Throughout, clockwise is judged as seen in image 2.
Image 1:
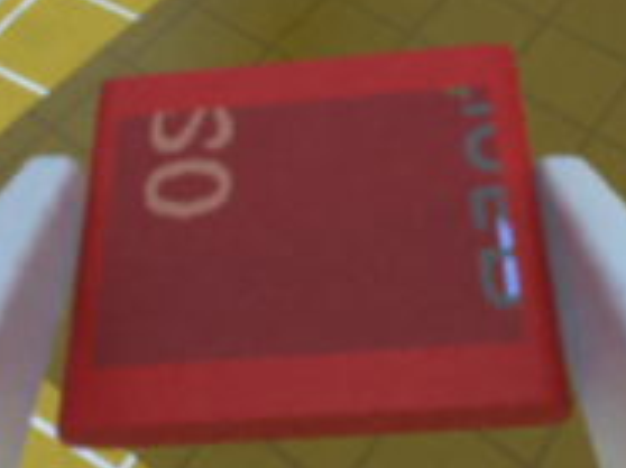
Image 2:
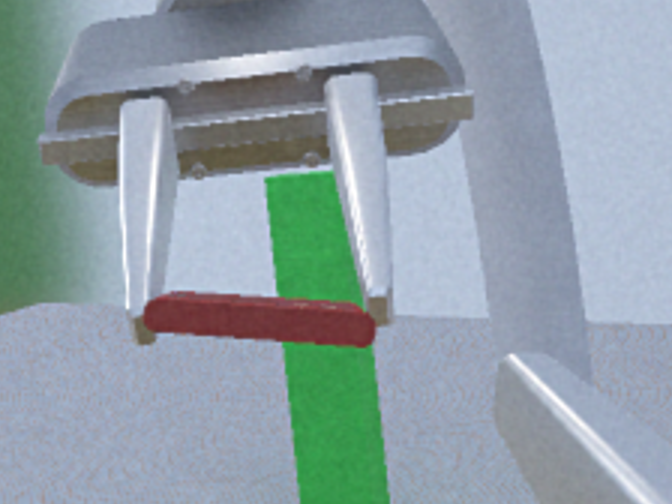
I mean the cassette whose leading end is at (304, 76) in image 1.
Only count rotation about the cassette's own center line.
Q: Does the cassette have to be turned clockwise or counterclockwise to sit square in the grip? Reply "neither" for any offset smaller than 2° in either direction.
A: Counterclockwise
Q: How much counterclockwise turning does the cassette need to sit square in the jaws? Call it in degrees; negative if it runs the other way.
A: 9
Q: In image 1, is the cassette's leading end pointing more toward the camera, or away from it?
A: Away
